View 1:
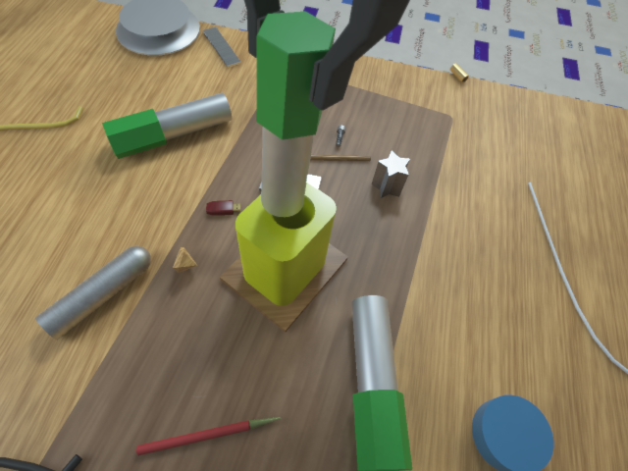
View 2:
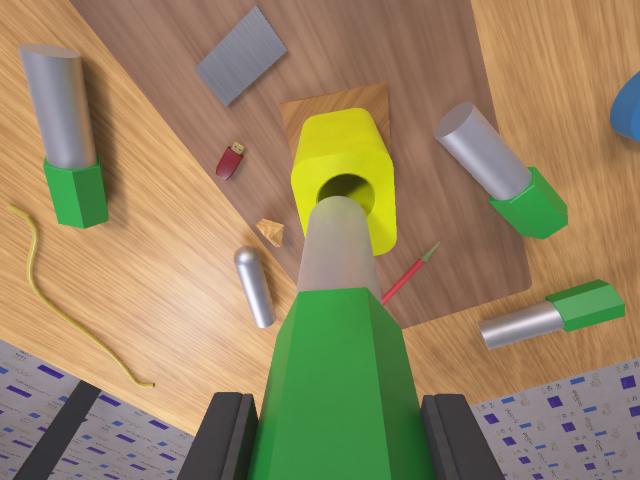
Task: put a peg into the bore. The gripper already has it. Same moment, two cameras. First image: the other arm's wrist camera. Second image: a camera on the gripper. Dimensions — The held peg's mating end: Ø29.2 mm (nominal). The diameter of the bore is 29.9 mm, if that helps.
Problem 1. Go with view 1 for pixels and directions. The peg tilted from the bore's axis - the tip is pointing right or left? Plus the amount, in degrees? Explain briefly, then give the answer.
Tip at (282, 200)
50 mm back along its center line: (287, 146)
If it were straight, that would be at (283, 150)
The difference has a component of 4.0 px right
At about 1.72 px/mm, that's 4.0 / 1.72 = 2.3 mm
Its back end leans asin(2.3 / 50) = 3° that way, so its tip points left
Answer: 3° left
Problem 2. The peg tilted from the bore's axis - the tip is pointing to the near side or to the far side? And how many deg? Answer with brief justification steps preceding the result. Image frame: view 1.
If it were straight, the peg would be seen about 35° from end-on
It's seen about 39° from end-on
Its back end leans 39 - 35 = 4° to the far side, so its tip points to the near side
Answer: 4° to the near side
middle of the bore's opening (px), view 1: (292, 210)
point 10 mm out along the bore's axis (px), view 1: (293, 202)
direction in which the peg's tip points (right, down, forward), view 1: [-0.11, 0.57, 0.82]
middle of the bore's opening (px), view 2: (346, 201)
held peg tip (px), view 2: (337, 223)
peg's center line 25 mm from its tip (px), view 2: (337, 249)
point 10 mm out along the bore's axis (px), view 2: (347, 211)
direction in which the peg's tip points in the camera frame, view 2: [0.05, -0.50, 0.86]
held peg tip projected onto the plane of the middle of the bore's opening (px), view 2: (336, 210)
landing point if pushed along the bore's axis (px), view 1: (282, 209)
